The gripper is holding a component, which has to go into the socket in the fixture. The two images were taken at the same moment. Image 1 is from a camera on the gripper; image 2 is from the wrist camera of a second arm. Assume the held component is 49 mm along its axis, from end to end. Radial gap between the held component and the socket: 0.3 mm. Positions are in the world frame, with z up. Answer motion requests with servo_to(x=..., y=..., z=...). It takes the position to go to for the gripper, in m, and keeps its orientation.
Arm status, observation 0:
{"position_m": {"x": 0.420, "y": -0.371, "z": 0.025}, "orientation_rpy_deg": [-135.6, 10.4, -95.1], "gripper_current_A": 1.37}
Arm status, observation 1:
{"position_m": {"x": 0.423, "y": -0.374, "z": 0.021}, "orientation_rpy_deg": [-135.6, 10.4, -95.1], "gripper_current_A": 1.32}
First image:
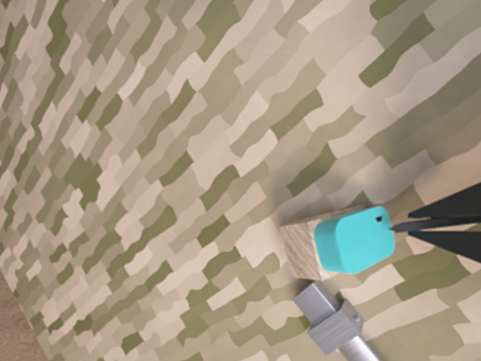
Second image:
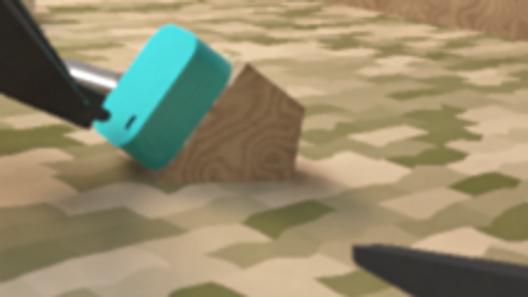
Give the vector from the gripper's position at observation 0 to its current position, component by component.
{"x": 0.003, "y": -0.003, "z": -0.004}

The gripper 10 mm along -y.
servo_to(x=0.423, y=-0.384, z=0.021)

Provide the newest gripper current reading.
1.32 A
